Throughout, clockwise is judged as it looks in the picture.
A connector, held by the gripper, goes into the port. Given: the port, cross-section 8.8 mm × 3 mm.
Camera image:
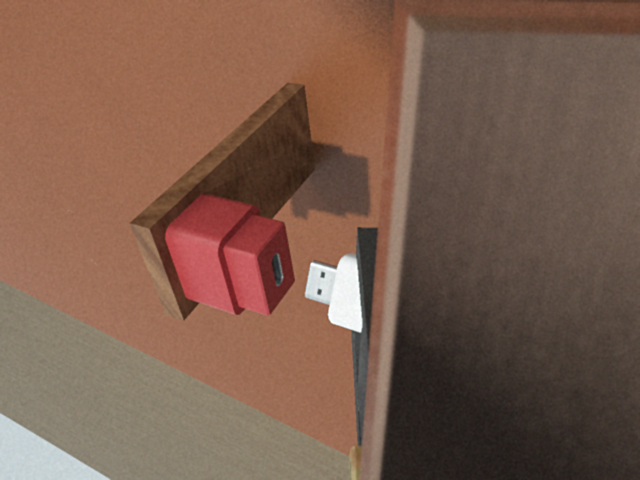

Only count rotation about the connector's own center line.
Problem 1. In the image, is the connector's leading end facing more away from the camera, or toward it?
Away
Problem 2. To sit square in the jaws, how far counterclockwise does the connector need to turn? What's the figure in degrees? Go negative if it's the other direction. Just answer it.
21.2
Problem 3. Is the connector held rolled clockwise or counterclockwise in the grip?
Clockwise
